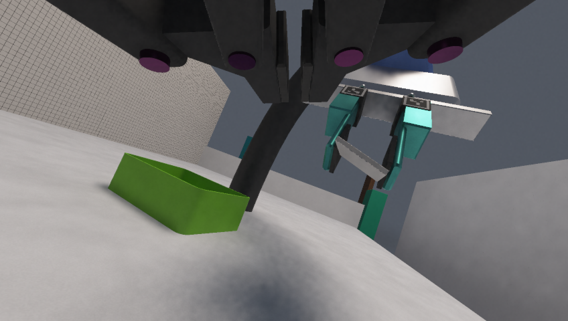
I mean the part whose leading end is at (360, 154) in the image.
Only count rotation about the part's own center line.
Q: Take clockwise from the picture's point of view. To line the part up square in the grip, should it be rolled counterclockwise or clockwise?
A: Counterclockwise
